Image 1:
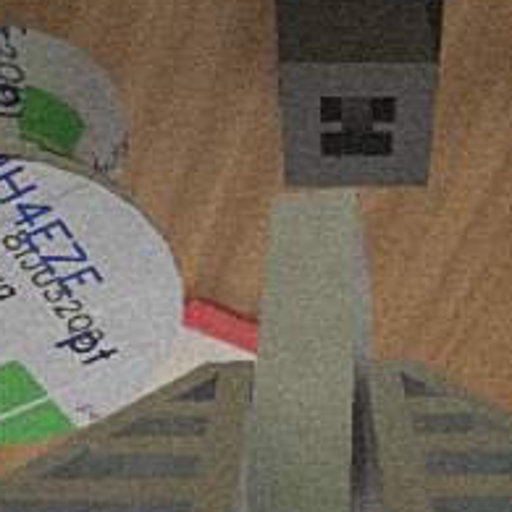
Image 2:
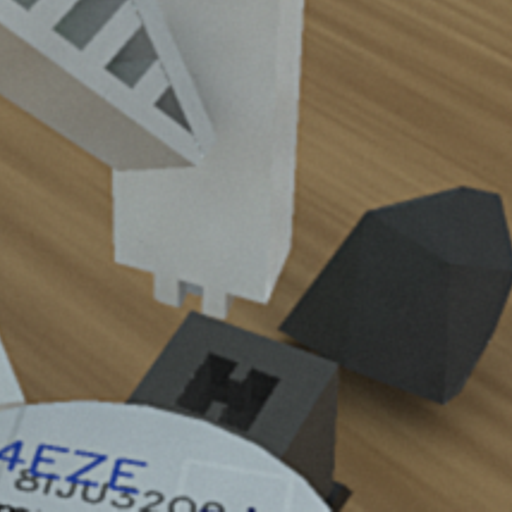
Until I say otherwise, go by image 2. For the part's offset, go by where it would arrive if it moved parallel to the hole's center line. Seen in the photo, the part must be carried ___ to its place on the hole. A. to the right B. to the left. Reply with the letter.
A

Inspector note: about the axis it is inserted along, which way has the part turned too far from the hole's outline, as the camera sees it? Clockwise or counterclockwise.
counterclockwise

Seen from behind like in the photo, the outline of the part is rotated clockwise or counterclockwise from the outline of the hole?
counterclockwise

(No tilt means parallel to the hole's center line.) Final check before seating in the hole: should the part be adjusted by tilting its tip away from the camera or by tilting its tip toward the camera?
It should be adjusted by tilting its tip 4° toward the camera.

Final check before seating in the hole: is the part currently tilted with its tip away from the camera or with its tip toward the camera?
It is tilted with its tip 4° away from the camera.

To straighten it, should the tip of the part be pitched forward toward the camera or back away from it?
The tip should be pitched forward toward the camera.

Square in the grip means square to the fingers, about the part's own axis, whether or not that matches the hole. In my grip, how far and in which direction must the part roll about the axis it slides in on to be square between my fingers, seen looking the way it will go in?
8° clockwise

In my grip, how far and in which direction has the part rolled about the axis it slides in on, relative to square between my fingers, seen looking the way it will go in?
8° counterclockwise

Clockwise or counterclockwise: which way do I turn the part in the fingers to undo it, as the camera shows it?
clockwise

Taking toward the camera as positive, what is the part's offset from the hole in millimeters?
4 mm
